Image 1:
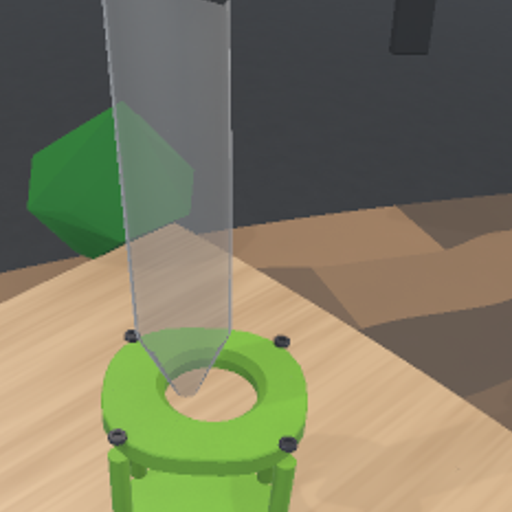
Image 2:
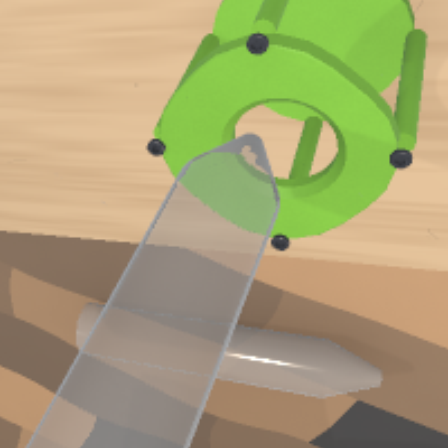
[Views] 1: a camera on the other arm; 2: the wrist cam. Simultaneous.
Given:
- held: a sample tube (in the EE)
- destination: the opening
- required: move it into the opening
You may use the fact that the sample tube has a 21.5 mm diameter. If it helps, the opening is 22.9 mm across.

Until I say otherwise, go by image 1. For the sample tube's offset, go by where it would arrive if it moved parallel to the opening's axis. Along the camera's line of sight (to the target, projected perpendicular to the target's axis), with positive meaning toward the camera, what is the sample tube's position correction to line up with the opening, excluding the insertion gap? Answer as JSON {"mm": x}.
{"mm": -3.0}
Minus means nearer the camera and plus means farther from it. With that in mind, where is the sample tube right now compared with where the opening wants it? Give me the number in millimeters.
-3.0 mm
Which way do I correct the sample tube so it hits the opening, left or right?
right
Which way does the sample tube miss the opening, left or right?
left
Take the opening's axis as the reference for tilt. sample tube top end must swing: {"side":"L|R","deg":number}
{"side":"R","deg":3}
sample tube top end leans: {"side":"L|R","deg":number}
{"side":"L","deg":3}
